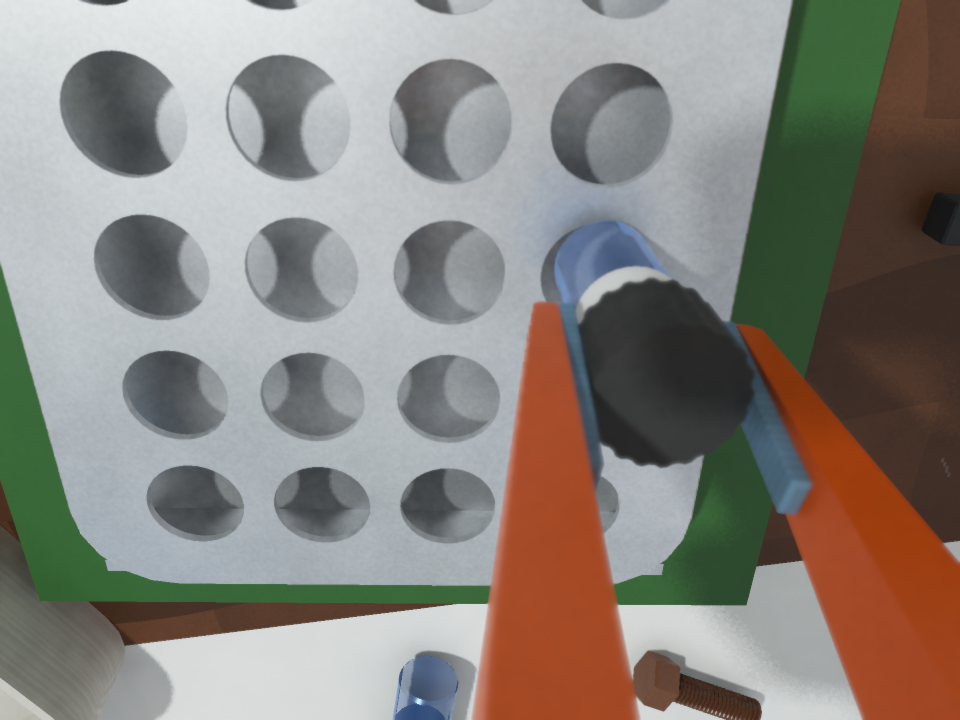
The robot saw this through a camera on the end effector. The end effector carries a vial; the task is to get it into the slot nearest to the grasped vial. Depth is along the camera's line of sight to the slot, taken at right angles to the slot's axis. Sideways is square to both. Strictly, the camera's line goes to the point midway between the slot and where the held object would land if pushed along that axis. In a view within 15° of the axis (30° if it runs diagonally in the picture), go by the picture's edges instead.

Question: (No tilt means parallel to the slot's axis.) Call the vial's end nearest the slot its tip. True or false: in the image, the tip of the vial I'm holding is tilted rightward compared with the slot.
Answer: False
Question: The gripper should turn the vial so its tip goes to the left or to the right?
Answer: So the tip goes to the right.
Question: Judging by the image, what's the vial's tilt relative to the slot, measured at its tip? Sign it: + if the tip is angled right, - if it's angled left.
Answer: -2°
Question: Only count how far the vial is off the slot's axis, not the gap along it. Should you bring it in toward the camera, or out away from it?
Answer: Out away from it
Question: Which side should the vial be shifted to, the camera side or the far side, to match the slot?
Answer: The far side, 2.3 mm.
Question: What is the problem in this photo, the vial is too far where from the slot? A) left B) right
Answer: B
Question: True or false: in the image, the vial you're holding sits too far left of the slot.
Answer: False
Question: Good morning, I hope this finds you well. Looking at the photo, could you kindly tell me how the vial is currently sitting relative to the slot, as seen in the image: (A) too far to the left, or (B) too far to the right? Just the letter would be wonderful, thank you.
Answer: B
